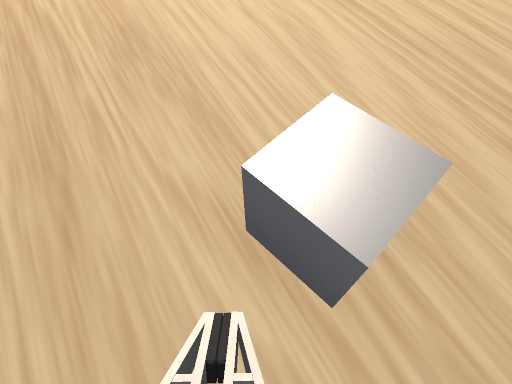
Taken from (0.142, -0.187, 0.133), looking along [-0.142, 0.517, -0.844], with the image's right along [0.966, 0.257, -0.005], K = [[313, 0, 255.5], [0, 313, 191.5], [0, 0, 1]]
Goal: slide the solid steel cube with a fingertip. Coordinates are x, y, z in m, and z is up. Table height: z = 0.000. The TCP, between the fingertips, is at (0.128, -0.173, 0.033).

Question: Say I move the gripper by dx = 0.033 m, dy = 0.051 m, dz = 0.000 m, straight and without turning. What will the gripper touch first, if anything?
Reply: The solid steel cube

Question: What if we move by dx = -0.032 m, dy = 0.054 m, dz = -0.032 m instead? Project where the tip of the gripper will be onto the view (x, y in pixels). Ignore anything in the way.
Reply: (202, 201)

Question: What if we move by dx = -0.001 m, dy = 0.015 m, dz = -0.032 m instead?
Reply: (240, 297)

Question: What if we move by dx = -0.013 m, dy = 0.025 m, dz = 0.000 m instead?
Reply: (209, 238)

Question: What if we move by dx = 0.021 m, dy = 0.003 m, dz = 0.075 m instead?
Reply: (378, 201)

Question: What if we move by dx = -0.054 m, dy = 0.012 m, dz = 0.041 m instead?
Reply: (0, 173)
